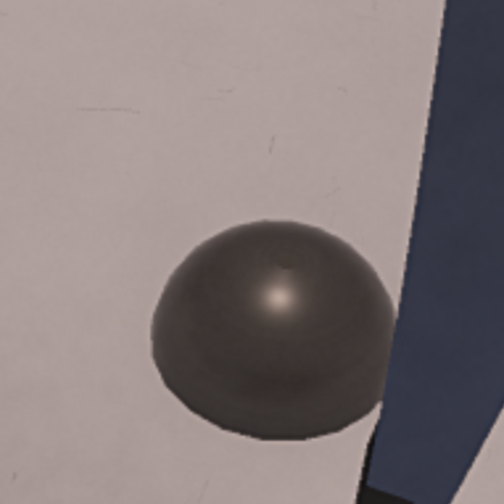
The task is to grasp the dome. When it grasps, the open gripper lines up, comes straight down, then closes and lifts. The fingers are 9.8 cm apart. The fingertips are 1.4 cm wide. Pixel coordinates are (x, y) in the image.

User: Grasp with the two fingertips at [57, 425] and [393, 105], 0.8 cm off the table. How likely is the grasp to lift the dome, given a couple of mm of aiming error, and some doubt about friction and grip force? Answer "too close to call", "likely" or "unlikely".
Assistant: too close to call
